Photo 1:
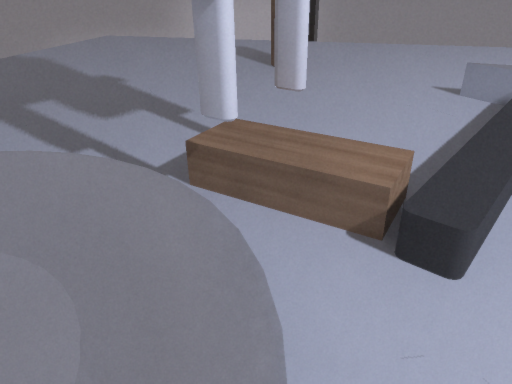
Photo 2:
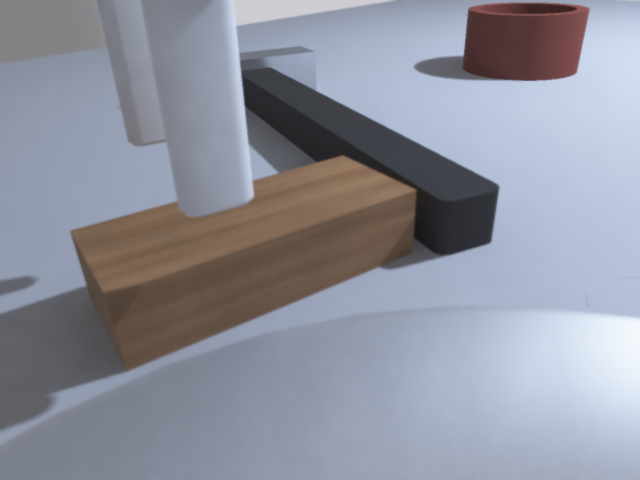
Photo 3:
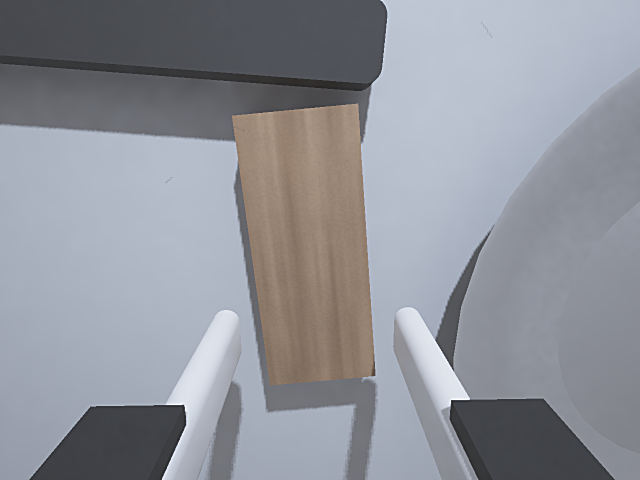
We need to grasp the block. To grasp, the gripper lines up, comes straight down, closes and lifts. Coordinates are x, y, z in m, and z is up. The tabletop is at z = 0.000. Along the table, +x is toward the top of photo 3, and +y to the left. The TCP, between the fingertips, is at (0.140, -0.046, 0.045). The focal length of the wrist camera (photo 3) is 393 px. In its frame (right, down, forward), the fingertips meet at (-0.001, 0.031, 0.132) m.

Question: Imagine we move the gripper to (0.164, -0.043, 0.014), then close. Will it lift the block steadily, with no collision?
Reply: Yes
